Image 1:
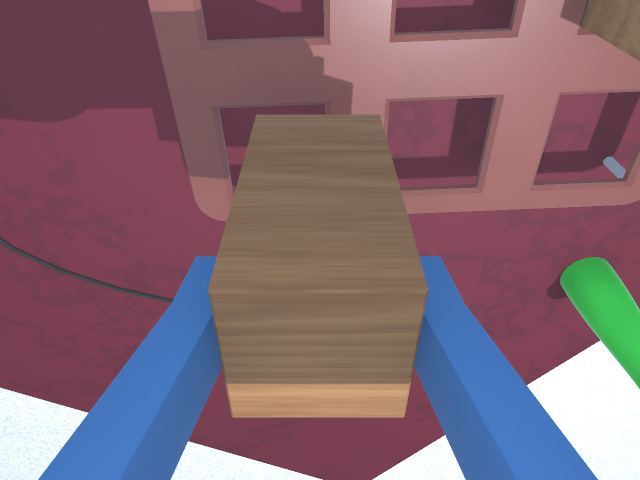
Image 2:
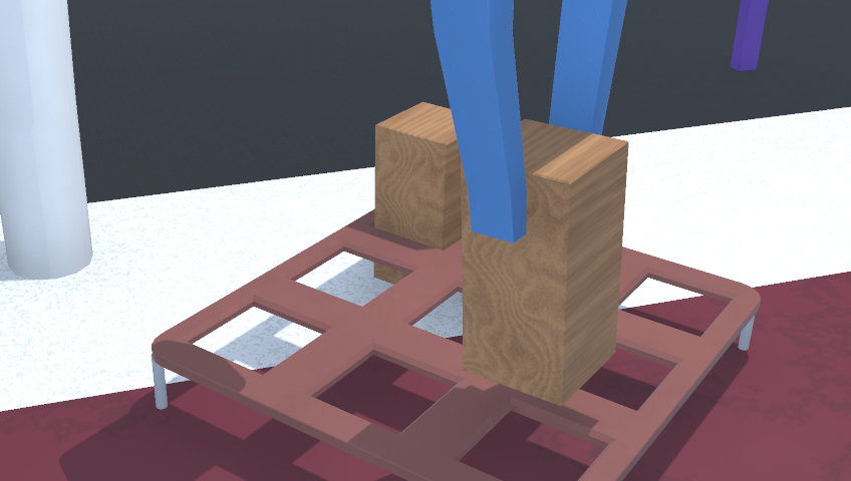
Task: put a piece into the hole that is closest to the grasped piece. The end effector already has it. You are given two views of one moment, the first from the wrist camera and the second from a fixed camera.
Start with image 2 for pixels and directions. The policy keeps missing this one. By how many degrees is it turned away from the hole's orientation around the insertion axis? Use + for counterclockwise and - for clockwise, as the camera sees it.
-2°
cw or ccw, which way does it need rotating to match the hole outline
ccw
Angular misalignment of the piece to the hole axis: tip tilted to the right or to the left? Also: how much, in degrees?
Right, 3°
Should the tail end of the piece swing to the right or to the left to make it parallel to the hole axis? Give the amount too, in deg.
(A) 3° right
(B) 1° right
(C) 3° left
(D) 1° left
A
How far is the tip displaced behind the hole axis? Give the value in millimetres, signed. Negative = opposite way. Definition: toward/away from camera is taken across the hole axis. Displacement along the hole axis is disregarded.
19
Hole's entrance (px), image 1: [276, 156]
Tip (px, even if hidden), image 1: [318, 168]
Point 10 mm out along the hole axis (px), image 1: [275, 168]
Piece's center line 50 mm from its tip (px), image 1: [318, 251]
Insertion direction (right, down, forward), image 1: [-0.03, -0.63, 0.78]
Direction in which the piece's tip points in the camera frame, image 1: [0.00, -0.59, 0.81]
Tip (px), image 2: [540, 362]
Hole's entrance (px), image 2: [533, 447]
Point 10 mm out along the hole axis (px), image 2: [535, 426]
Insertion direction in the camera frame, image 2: [-0.03, 0.89, 0.46]
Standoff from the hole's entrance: 26 mm
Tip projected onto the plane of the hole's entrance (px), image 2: [534, 417]
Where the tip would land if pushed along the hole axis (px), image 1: [316, 136]
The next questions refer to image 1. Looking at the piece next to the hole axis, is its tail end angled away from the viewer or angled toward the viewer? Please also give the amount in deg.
Toward, 3°
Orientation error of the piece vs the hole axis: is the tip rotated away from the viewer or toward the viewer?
Away
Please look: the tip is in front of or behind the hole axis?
In front
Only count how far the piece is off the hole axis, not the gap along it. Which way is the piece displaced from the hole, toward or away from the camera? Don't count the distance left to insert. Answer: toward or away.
toward
